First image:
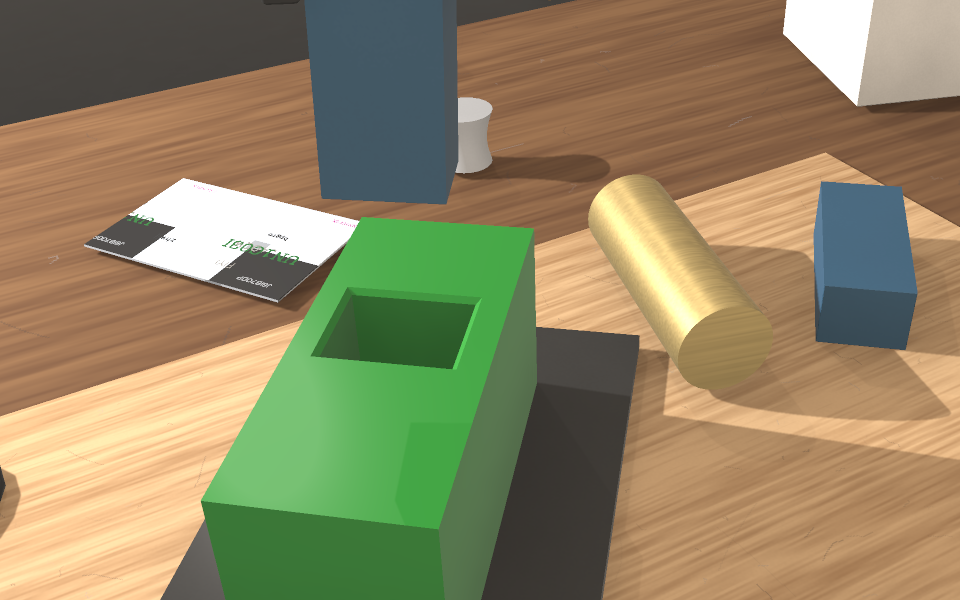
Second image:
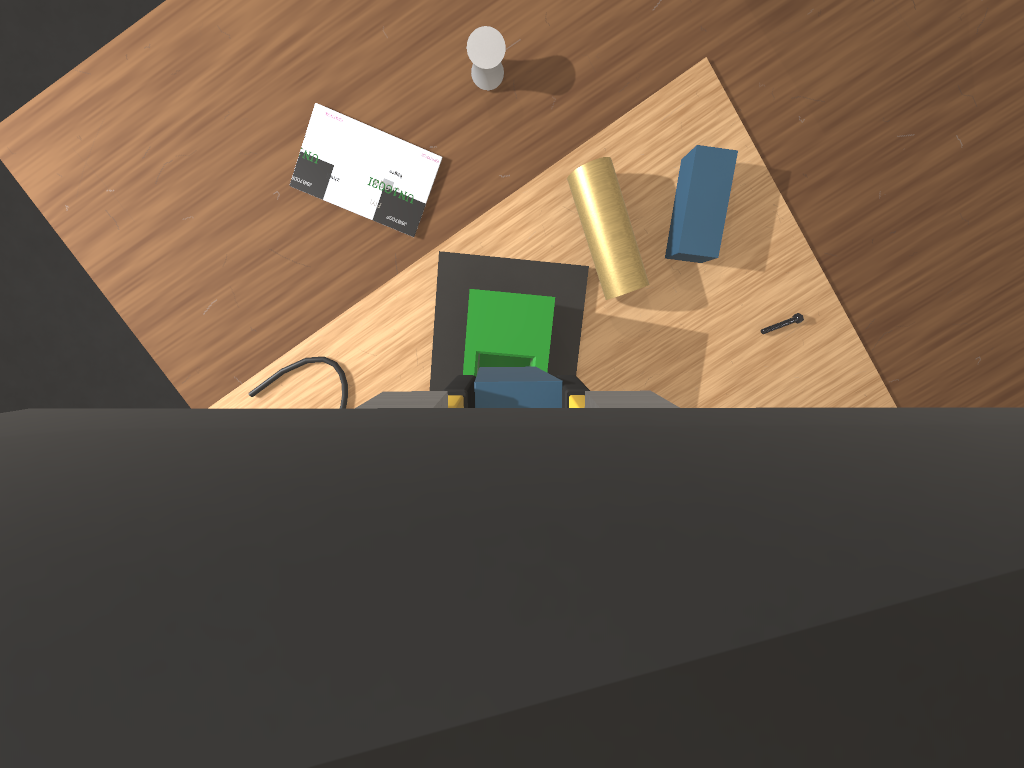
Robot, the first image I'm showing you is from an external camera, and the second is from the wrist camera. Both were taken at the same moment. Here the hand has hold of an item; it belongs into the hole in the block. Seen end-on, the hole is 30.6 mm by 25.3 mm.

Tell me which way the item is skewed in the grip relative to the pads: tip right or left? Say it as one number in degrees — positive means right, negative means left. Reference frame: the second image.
-4.2
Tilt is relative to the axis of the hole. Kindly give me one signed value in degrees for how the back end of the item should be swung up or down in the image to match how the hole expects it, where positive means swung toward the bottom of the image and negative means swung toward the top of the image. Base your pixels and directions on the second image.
+2.2°
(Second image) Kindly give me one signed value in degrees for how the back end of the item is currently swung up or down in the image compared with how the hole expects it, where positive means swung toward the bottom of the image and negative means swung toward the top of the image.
-2.2°
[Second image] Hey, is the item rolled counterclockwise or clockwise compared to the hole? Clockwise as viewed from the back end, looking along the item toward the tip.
counterclockwise
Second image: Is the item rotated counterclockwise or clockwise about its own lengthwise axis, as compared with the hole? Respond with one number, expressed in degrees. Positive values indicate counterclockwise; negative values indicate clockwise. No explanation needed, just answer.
+5.7
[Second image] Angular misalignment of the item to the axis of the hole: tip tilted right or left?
left
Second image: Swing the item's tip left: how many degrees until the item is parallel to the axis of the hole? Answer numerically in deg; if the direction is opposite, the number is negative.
-2.1
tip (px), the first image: [392, 179]
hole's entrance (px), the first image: [398, 325]
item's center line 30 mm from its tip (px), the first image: [385, 41]
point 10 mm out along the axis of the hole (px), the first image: [395, 289]
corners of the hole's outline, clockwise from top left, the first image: [351, 290], [475, 300], [451, 365], [318, 353]
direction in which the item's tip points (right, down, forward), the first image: [0.00, 0.84, 0.54]
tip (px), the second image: [507, 389]
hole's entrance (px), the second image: [503, 378]
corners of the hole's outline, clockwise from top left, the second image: [478, 353], [533, 358], [528, 403], [474, 398]
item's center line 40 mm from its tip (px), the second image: [513, 403]
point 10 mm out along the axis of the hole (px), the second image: [503, 381]
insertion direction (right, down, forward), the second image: [-0.02, -0.13, 0.99]
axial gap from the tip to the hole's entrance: 37.7 mm
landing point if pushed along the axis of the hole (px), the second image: [506, 378]
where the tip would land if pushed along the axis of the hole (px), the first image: [406, 325]
